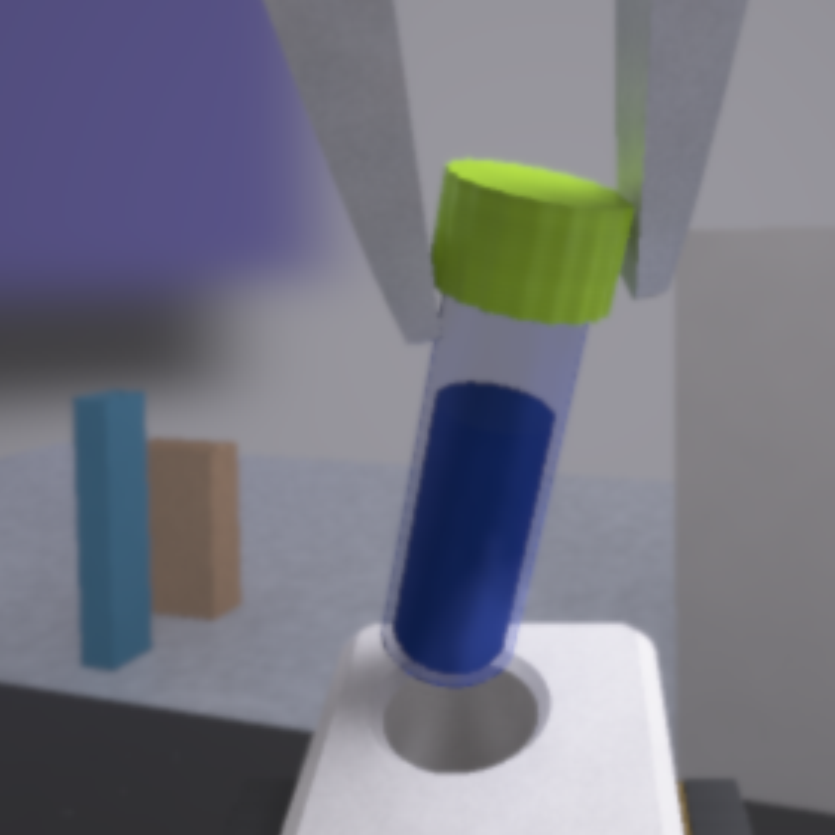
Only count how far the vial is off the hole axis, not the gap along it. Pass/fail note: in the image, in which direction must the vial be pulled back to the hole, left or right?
Right

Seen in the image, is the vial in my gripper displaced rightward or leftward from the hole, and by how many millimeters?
Leftward, 1.3 mm

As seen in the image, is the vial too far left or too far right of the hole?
Too far left

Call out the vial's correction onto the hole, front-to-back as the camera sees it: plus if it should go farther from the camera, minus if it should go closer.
-4.1 mm

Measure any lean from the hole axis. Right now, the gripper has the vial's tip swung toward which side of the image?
Left
